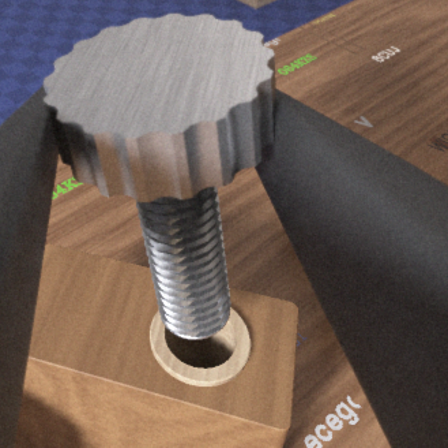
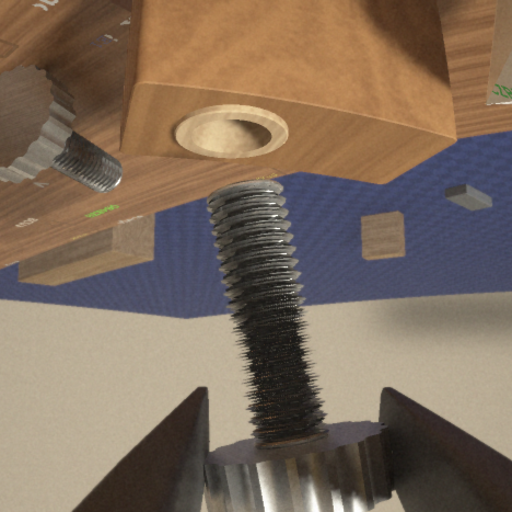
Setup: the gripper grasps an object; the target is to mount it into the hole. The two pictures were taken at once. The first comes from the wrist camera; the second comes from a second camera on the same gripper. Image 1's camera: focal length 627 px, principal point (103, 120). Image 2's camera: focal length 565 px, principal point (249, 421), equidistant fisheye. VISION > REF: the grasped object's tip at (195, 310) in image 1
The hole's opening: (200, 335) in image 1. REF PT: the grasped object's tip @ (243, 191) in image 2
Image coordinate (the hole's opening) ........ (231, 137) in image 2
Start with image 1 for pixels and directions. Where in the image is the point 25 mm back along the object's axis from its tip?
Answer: (185, 248)

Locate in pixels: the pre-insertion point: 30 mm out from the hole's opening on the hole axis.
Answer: (210, 270)

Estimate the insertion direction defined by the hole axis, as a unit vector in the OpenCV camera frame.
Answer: [0.00, 0.80, 0.60]

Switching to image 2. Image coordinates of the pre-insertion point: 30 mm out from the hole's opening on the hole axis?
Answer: (230, 243)

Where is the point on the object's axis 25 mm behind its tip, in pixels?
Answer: (262, 287)

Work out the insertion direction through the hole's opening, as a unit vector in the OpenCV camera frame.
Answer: [0.00, -1.00, -0.06]

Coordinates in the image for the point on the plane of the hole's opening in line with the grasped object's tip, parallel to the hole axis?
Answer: (244, 130)

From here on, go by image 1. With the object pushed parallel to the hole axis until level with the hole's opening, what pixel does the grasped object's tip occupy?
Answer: (190, 347)

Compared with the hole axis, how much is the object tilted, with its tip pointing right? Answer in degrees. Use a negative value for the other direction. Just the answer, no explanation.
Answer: 11

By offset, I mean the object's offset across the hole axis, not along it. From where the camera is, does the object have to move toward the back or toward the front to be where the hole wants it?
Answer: back

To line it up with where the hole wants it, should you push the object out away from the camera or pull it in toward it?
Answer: Push out

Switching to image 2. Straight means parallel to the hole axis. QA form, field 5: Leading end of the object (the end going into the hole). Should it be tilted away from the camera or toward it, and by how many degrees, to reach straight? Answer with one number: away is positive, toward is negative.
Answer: 2°
